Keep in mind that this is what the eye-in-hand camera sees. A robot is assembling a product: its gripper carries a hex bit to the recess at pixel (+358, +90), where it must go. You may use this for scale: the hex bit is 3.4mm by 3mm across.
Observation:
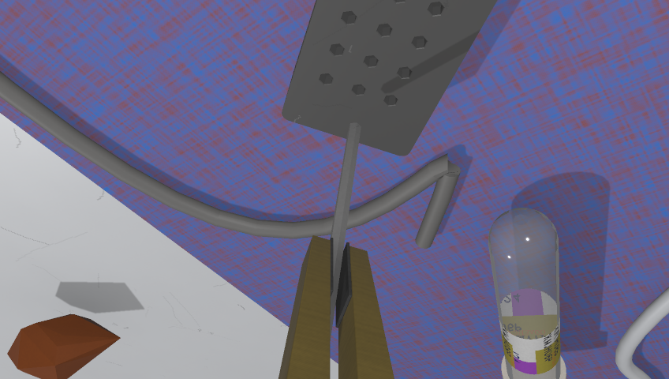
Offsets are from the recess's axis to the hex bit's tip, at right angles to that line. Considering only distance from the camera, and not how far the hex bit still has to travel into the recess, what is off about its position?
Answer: It is too far from the camera
